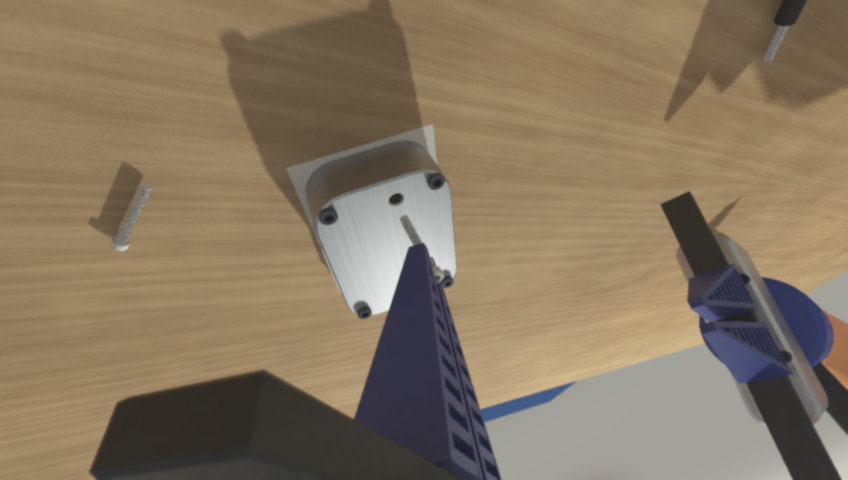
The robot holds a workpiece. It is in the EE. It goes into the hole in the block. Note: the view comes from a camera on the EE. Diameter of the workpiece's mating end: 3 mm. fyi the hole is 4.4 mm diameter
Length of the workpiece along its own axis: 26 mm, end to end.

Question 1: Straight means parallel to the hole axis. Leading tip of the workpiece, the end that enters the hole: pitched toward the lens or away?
Away

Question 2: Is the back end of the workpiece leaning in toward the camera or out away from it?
toward
